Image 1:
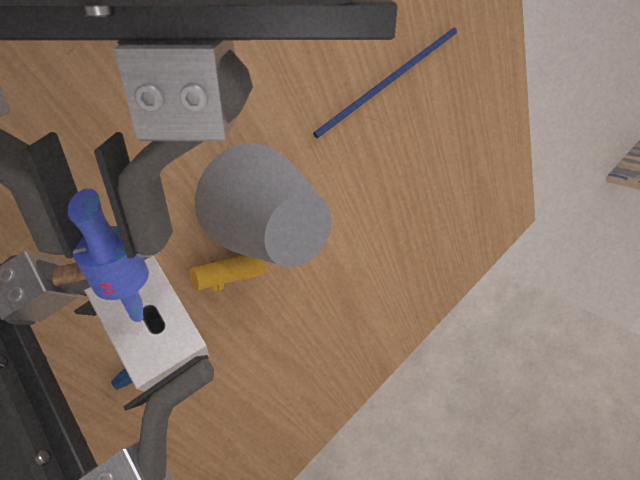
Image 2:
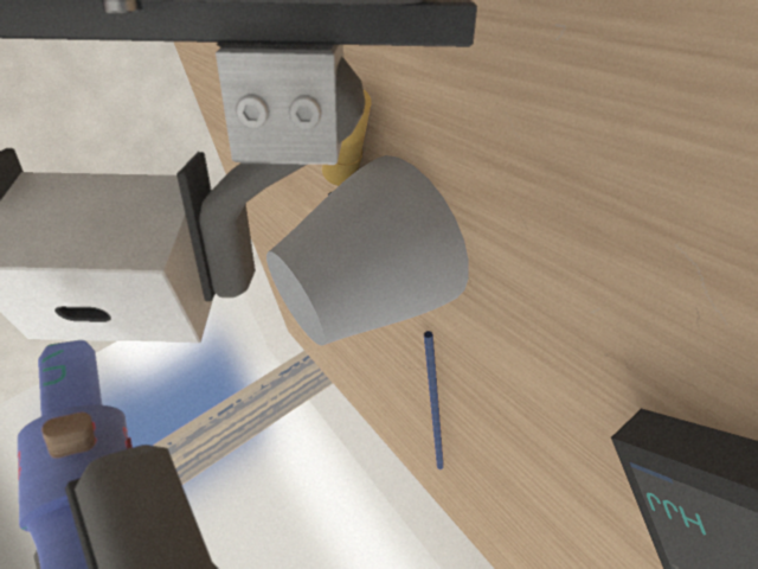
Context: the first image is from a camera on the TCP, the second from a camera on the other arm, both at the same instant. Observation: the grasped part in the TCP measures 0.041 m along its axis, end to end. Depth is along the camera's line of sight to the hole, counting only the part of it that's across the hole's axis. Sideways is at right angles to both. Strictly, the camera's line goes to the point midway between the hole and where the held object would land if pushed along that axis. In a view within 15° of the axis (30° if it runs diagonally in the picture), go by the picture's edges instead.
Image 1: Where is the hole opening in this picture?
(152, 319)
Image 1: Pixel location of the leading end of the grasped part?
(138, 313)
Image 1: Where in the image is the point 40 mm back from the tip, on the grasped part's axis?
(85, 208)
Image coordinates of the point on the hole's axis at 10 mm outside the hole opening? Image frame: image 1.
(147, 311)
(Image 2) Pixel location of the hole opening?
(83, 314)
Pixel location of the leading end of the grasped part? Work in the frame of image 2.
(66, 345)
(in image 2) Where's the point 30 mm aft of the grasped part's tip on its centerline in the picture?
(82, 522)
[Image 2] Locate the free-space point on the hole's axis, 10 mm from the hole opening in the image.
(60, 362)
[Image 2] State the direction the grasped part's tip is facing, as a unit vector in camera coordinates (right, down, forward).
[-0.40, -0.76, 0.51]
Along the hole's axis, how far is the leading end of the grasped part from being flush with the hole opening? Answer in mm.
8.1 mm
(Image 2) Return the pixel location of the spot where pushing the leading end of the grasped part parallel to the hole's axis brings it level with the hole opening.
(84, 307)
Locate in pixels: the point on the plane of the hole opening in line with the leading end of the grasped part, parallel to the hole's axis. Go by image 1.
(143, 319)
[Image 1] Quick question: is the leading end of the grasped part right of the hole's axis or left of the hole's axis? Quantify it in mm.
Left, 2.7 mm
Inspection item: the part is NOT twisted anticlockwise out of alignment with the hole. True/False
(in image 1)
True
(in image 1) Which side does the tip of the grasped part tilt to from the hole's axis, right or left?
Right
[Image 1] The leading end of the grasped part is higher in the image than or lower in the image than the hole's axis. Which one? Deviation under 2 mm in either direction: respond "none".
none
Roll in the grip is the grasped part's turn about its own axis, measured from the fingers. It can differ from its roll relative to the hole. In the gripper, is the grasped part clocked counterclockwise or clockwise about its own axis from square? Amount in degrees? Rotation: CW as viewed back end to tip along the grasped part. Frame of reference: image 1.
Counterclockwise, 18°
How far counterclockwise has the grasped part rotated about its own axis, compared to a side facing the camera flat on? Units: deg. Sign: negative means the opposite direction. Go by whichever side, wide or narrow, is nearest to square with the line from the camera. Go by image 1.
-18
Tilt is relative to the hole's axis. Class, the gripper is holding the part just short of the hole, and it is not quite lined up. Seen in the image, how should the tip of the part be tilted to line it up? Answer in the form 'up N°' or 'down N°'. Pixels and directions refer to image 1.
up 23°
